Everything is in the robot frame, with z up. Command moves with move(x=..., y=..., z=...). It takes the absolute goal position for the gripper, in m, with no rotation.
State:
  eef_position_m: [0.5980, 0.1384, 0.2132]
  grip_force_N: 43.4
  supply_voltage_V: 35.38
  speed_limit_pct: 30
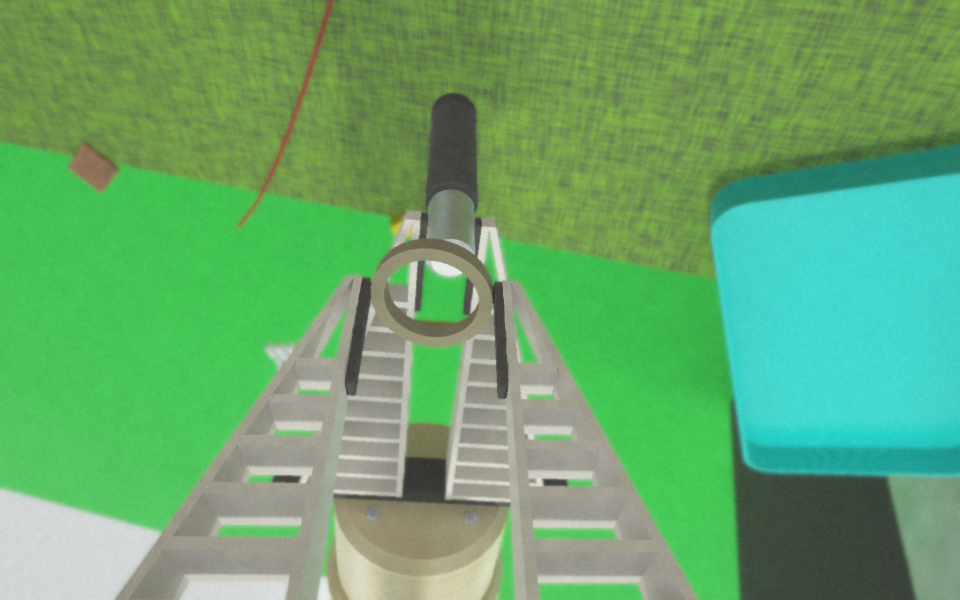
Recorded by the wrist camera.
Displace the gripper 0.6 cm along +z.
move(x=0.5980, y=0.1384, z=0.2192)
